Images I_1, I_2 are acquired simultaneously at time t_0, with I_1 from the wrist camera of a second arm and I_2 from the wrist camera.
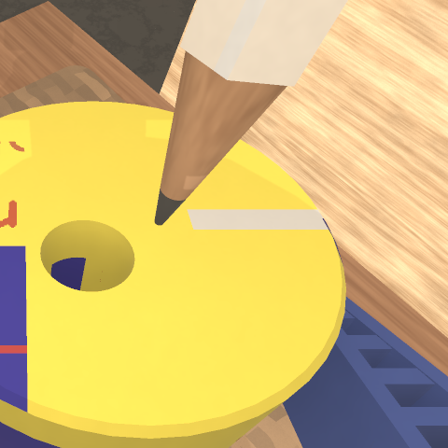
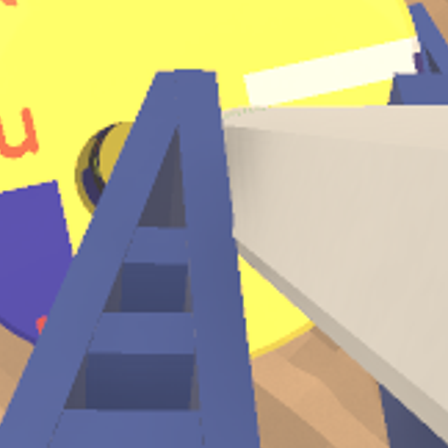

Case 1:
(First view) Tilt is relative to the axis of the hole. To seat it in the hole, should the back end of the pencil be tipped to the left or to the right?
left
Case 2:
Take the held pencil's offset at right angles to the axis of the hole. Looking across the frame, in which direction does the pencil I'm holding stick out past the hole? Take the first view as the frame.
To the right.
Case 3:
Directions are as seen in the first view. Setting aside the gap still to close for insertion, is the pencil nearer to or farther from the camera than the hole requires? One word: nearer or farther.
farther
